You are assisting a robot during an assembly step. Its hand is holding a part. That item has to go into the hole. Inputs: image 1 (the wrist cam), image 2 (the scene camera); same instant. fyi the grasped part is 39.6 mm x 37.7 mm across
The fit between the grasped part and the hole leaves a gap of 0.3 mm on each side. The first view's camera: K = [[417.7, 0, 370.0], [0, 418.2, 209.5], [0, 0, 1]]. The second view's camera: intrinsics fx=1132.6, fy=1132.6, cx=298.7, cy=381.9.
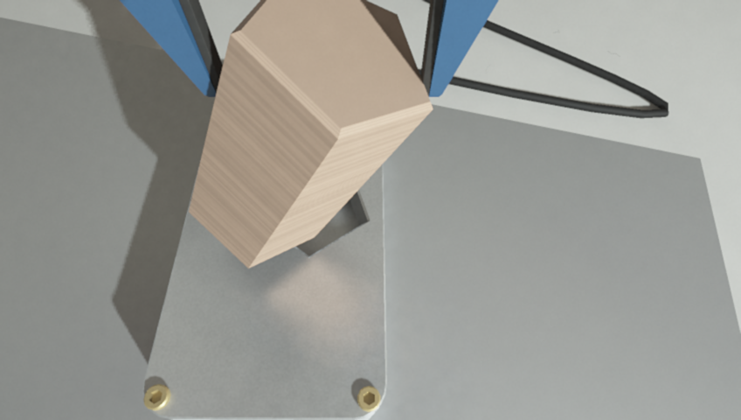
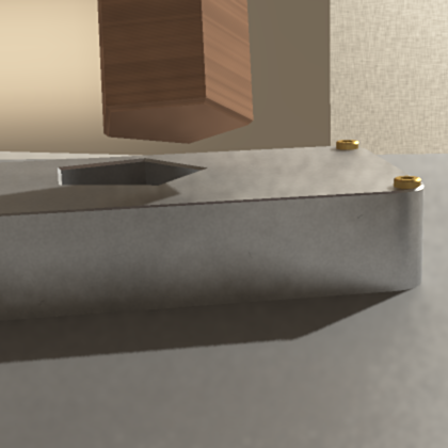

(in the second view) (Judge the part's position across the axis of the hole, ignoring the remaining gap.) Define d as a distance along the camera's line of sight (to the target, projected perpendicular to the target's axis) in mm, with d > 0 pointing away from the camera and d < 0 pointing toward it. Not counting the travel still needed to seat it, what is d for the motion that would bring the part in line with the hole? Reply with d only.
15.8
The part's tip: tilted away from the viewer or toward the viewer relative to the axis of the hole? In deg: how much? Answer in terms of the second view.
Toward, 23°
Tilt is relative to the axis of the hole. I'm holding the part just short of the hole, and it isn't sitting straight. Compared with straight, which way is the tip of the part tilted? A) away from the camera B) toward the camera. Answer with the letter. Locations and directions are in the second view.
B
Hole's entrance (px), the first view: (313, 202)
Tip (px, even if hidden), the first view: (257, 208)
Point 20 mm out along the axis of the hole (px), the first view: (309, 171)
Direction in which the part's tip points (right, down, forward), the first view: [-0.44, 0.41, 0.80]
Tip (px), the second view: (172, 125)
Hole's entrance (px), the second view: (126, 172)
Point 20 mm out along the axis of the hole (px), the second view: (120, 96)
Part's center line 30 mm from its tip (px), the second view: (166, 8)
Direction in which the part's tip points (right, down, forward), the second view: [0.05, 1.00, -0.04]
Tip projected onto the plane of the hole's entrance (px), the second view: (175, 181)
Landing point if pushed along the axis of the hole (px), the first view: (264, 229)
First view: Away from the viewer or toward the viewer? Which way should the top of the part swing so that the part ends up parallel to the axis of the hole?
Away
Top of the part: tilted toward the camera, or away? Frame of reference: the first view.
Toward
